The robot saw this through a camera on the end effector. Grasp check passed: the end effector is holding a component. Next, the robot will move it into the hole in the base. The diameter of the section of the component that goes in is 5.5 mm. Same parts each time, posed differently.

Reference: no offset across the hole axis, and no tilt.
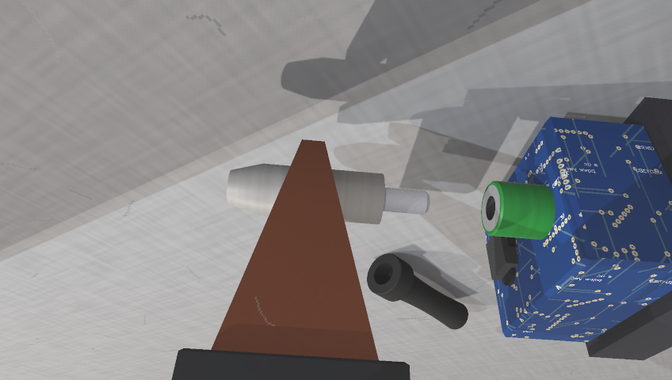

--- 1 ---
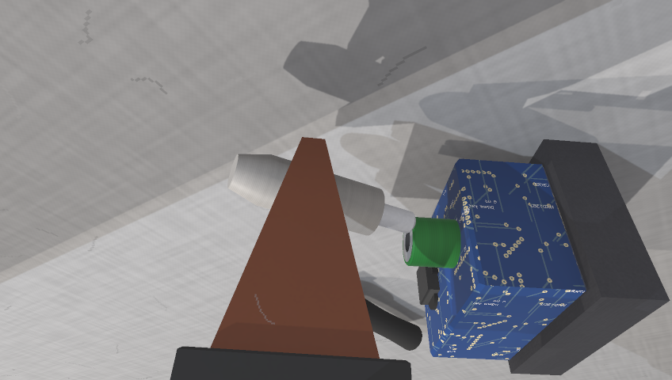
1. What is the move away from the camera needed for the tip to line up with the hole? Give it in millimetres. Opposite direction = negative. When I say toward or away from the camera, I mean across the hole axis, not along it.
7.0

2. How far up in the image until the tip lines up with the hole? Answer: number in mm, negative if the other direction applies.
-4.5

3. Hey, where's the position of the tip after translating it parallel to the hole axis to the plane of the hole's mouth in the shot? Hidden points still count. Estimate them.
[414, 223]

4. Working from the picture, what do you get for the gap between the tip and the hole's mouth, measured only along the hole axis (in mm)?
0.8 mm

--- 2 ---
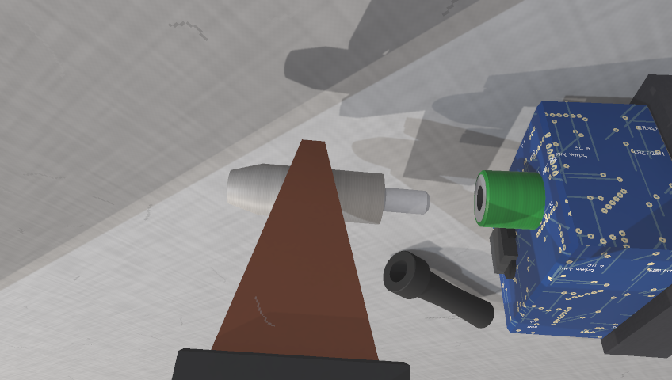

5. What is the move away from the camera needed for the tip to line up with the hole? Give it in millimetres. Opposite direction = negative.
-1.9

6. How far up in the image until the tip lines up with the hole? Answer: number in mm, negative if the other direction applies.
1.6

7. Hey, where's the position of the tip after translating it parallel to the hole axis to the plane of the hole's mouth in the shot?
[477, 205]

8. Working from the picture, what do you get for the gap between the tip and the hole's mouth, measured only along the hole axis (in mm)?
11.3 mm

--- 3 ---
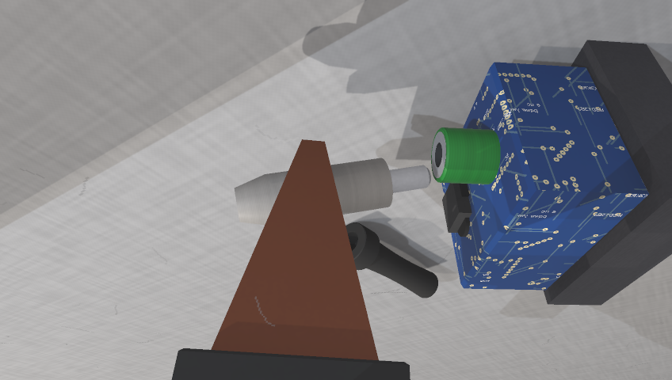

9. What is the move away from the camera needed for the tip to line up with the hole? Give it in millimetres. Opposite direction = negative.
-3.5

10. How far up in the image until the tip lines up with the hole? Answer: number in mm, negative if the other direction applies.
5.0

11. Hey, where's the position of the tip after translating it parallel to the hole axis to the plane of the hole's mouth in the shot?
[433, 176]

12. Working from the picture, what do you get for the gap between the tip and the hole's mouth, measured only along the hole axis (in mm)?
1.3 mm

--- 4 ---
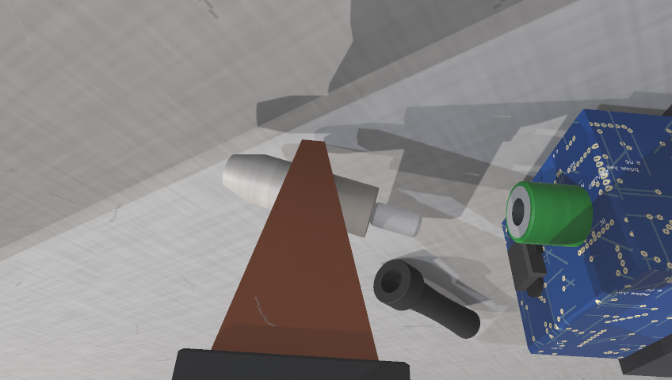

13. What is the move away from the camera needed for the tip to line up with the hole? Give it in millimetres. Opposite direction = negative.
-8.3

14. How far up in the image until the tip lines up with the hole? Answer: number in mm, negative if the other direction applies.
4.7

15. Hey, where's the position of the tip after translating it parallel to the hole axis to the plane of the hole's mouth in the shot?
[500, 232]

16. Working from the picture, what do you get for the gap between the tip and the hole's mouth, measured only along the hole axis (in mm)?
18.3 mm

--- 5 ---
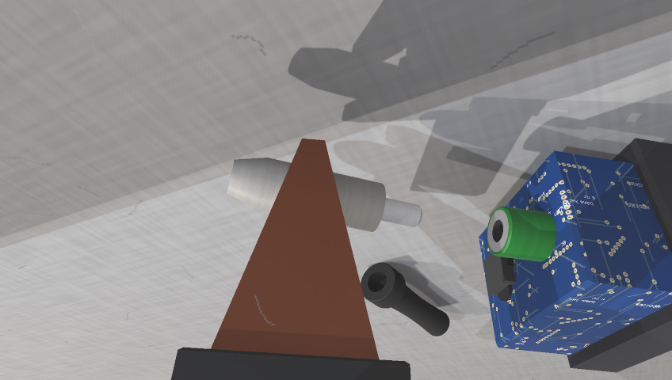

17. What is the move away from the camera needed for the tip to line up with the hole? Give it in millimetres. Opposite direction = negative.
3.7

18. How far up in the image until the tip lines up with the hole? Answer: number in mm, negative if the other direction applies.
-0.9

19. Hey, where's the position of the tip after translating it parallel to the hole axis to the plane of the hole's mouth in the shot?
[505, 228]

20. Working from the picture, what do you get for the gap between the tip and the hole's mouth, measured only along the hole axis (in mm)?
22.2 mm

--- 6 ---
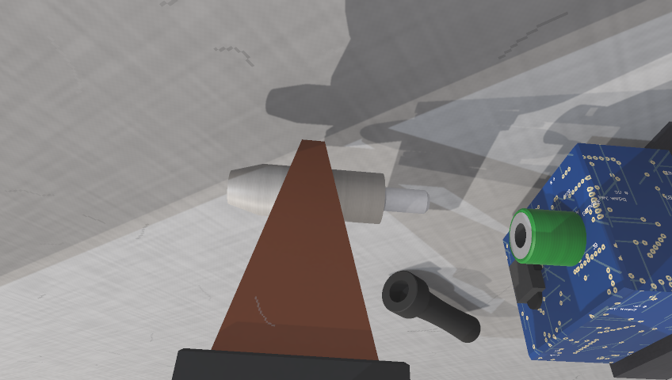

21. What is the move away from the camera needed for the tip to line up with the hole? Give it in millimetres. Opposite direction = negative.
-1.1

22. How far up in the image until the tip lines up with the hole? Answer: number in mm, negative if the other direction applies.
-6.3

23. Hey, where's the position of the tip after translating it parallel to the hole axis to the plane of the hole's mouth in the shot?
[519, 208]

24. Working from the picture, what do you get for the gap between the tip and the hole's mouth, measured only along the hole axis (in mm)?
22.0 mm

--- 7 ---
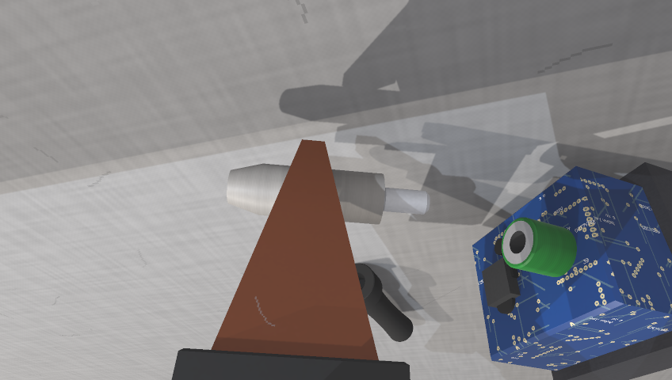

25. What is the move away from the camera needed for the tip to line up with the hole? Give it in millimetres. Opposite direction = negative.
-0.5

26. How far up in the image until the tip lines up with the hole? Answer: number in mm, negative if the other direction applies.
-3.8

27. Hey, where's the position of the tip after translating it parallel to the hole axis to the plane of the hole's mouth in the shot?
[520, 226]

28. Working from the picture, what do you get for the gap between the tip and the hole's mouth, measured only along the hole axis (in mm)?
26.1 mm
